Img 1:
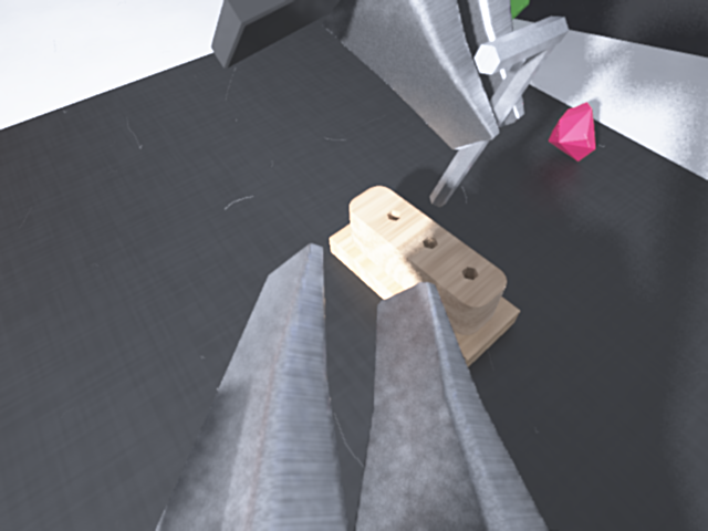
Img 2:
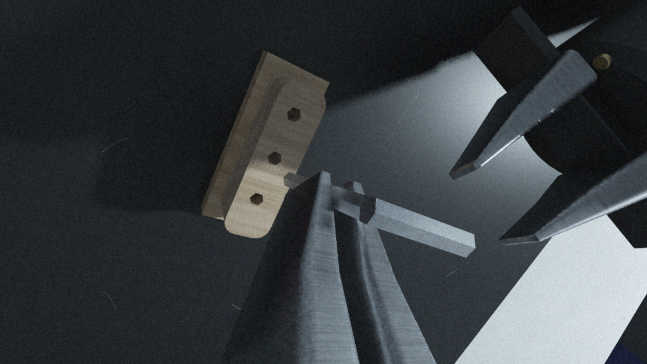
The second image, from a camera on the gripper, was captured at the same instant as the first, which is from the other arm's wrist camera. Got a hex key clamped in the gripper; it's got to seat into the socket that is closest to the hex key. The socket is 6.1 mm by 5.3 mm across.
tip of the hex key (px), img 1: (437, 200)
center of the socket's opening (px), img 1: (430, 242)
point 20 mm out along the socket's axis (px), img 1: (436, 204)
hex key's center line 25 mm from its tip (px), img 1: (471, 148)
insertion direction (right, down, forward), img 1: [0.04, 0.60, 0.80]
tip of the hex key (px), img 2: (290, 180)
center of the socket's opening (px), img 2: (274, 158)
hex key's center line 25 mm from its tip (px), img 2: (314, 189)
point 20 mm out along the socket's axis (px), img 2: (287, 178)
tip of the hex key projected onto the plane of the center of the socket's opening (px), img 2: (276, 157)
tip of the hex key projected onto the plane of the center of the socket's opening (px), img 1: (430, 244)

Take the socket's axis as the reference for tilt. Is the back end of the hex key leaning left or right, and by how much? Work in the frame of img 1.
Right, 17°

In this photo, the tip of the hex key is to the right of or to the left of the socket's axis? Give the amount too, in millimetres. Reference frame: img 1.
0 mm

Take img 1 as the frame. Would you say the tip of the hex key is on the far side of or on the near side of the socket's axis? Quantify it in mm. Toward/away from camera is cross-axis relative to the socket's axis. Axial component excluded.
1 mm to the near side

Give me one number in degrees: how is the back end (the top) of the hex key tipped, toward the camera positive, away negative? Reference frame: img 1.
+5°

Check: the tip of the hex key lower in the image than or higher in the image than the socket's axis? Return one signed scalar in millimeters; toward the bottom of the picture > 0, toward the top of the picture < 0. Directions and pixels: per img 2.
0
